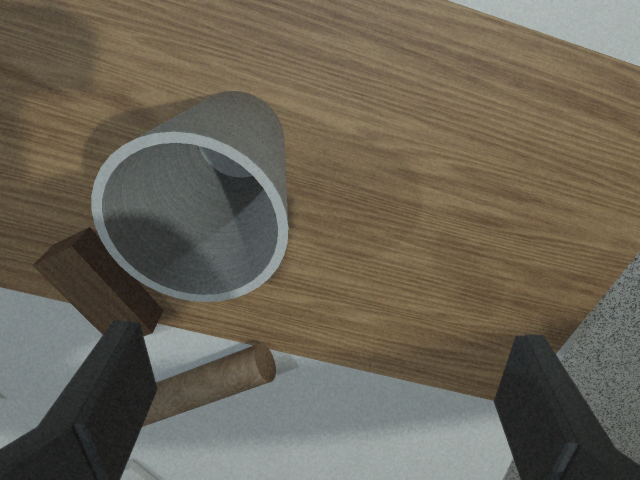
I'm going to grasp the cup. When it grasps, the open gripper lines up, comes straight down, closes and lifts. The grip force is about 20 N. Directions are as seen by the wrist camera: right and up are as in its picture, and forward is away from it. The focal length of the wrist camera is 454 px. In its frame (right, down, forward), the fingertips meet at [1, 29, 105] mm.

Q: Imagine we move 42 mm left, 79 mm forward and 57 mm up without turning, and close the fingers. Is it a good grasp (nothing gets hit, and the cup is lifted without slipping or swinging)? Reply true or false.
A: true

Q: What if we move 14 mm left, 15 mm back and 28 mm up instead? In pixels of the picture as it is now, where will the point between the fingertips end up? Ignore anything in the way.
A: [256, 245]

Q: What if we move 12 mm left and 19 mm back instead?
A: [262, 389]

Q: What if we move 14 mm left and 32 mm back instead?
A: [243, 417]

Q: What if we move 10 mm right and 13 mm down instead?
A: [367, 420]

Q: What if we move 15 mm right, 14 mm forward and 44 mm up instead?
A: [381, 181]

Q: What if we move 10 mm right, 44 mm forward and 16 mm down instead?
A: [355, 376]

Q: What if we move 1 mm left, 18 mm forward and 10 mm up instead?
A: [320, 309]
